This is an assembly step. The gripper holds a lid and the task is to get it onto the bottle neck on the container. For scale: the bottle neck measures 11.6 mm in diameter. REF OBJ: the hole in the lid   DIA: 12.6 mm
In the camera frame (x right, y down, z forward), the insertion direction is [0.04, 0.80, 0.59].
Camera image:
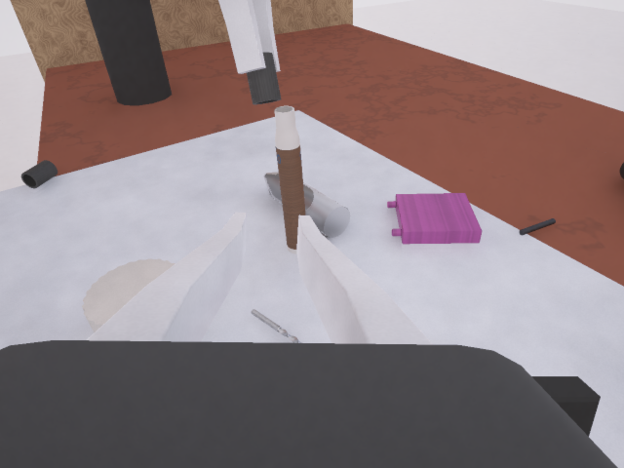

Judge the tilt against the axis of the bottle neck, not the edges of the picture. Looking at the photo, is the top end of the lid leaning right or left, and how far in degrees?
Left, 5°
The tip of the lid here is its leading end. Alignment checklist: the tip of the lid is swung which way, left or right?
right
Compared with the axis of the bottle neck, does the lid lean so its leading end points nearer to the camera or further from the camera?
nearer
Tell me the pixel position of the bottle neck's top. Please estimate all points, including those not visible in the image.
[284, 109]
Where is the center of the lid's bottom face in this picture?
[267, 101]
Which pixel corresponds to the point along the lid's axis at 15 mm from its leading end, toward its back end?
[261, 74]
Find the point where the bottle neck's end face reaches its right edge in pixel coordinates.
[294, 108]
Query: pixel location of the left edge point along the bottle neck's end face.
[274, 110]
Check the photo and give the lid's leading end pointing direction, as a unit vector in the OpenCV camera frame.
[0.18, 0.96, 0.22]
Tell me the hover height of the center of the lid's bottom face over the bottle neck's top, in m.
0.0039 m
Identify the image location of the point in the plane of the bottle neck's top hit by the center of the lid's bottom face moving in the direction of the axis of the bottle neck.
[267, 108]
